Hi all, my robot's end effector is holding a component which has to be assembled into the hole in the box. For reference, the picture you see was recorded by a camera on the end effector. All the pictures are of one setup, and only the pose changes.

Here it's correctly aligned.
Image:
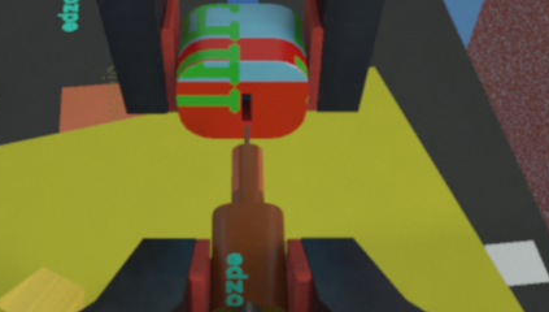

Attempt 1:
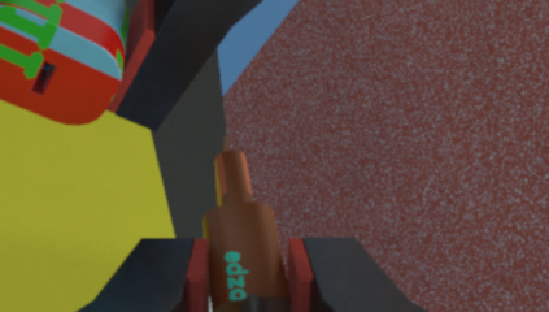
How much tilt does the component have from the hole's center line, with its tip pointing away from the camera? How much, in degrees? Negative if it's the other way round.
5
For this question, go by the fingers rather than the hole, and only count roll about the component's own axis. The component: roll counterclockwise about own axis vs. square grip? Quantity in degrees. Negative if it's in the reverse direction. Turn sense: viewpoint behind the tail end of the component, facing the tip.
0
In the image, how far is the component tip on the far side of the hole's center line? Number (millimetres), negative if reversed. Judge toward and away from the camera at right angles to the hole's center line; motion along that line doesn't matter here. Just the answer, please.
9.2
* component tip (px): [226, 149]
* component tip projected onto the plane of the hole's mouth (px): [226, 147]
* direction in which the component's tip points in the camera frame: [-0.11, -0.76, 0.64]

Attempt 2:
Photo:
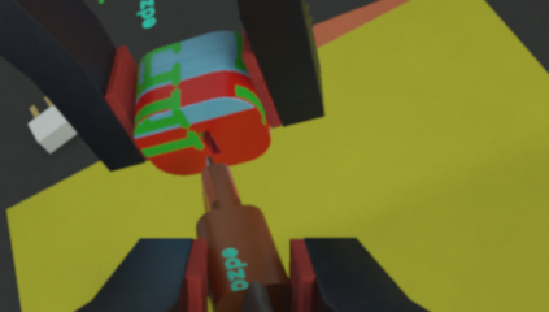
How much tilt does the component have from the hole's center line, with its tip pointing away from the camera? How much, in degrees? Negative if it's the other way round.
19
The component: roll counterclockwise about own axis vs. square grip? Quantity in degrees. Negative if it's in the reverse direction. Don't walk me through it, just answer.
2
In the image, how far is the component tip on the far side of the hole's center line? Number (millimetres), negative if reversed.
2.5
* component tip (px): [210, 168]
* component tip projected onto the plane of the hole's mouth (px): [209, 152]
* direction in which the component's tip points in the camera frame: [-0.21, -0.65, 0.73]

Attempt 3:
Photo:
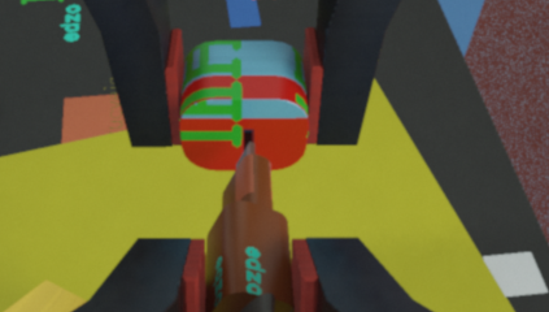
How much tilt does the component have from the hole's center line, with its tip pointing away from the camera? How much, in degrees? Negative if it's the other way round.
8
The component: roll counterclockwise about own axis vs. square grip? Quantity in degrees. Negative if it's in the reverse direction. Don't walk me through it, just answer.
-24
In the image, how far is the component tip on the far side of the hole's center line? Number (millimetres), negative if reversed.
-1.9
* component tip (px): [245, 153]
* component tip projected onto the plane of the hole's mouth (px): [245, 135]
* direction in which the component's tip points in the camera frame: [-0.01, -0.74, 0.67]

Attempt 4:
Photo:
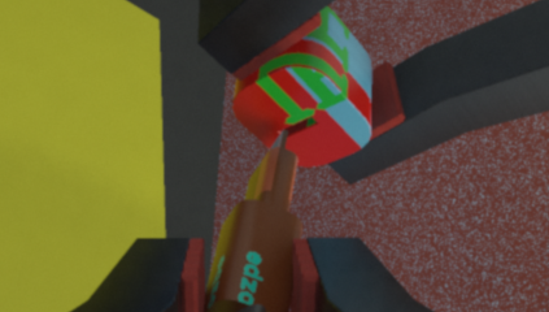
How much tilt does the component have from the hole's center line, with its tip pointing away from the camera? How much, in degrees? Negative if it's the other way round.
5
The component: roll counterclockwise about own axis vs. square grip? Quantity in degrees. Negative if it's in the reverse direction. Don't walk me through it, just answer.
-22
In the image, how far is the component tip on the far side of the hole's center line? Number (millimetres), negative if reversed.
2.6
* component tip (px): [278, 140]
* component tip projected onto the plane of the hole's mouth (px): [279, 136]
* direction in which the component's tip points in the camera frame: [0.17, -0.80, 0.57]

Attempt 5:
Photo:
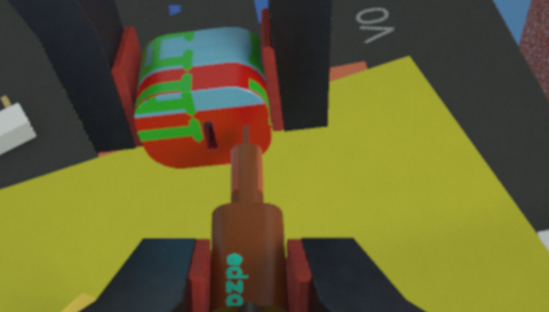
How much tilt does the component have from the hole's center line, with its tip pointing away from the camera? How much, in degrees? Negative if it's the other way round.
0
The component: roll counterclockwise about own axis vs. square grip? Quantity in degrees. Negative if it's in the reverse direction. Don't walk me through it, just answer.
0
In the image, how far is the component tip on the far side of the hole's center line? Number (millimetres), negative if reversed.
-1.5
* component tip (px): [245, 137]
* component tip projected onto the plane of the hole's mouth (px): [245, 130]
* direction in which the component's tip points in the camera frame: [-0.01, -0.82, 0.57]

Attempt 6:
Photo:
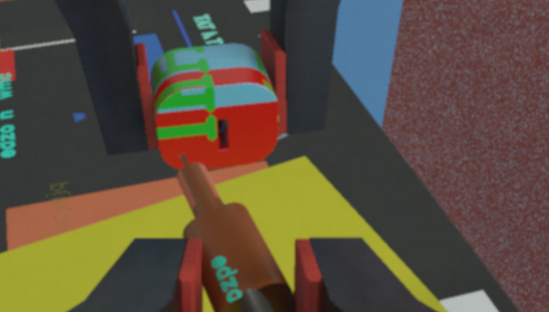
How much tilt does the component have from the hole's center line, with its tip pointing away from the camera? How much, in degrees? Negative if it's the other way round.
-2
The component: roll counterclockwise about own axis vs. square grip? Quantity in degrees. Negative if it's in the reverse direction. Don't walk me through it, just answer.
16
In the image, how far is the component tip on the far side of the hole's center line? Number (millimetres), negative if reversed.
-1.9
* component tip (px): [186, 165]
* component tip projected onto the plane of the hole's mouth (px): [181, 135]
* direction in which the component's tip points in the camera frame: [-0.34, -0.66, 0.67]
